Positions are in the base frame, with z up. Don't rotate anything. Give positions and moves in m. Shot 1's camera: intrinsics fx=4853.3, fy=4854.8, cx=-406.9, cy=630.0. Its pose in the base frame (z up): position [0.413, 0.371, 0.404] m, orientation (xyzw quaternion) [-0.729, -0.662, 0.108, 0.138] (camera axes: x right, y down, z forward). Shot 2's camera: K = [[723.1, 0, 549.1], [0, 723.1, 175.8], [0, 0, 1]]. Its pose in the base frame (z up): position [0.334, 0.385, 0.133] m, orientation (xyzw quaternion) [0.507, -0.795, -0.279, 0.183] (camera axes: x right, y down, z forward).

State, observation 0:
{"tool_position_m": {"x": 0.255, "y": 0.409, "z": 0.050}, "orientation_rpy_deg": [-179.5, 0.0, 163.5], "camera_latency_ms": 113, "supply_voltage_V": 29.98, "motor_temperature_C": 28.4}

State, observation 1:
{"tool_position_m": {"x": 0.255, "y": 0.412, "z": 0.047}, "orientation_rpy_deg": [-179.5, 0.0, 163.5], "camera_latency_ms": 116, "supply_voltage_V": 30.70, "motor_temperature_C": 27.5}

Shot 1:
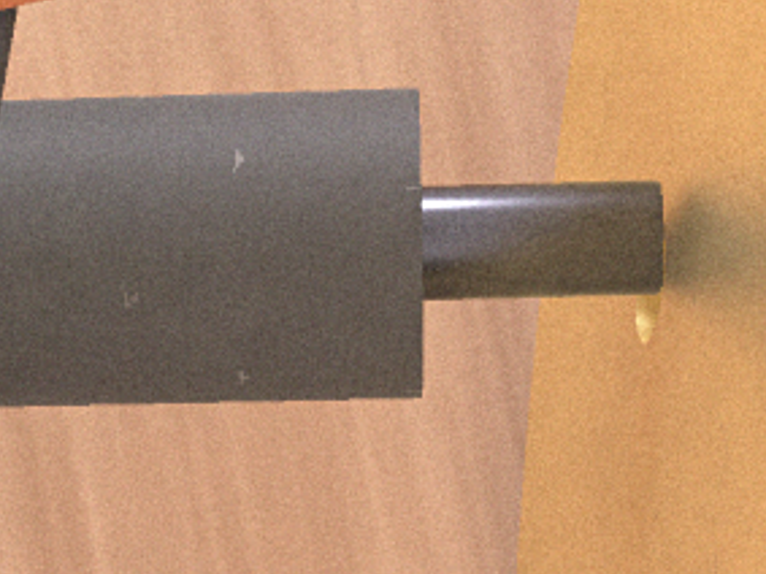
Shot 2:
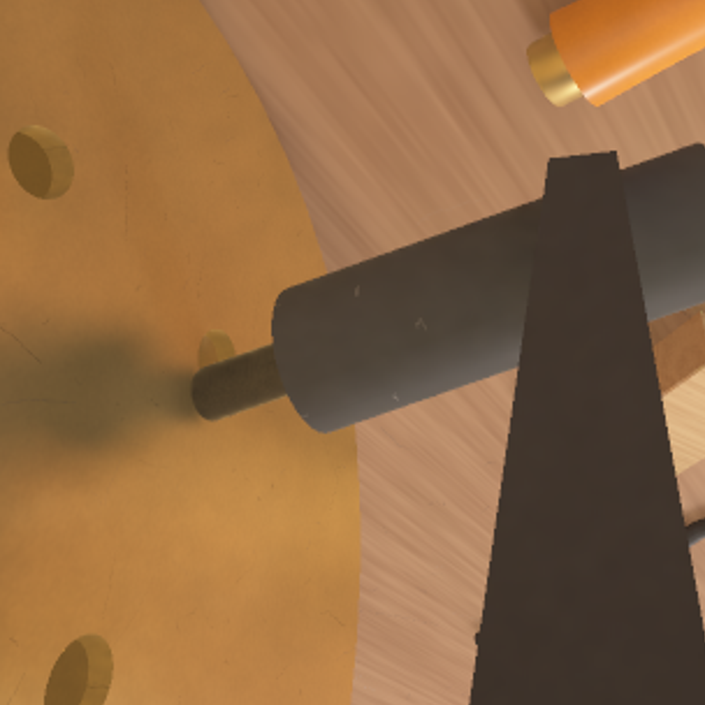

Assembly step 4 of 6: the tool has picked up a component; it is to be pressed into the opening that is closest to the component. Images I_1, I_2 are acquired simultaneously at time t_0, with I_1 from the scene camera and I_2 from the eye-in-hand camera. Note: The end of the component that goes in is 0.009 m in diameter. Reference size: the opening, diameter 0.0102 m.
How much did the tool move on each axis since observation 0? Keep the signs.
{"x": 0.000, "y": 0.003, "z": -0.003}
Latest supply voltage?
30.70 V
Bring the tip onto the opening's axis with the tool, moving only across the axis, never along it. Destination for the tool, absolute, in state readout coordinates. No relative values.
{"x": 0.255, "y": 0.412, "z": 0.040}
